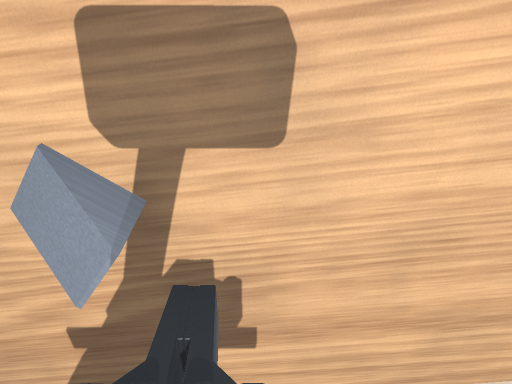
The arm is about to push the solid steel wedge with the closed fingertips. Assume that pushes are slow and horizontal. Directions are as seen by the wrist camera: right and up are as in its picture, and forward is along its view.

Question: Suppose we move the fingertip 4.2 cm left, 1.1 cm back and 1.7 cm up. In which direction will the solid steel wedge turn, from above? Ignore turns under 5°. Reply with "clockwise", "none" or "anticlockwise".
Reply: clockwise

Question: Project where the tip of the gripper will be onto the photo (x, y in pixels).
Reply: (76, 269)

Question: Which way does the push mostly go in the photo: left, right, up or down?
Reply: left

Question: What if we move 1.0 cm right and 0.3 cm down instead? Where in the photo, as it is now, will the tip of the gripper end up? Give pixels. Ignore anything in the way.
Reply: (223, 314)

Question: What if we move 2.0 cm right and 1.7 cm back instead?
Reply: (246, 323)

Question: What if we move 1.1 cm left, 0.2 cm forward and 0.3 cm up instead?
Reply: (169, 297)
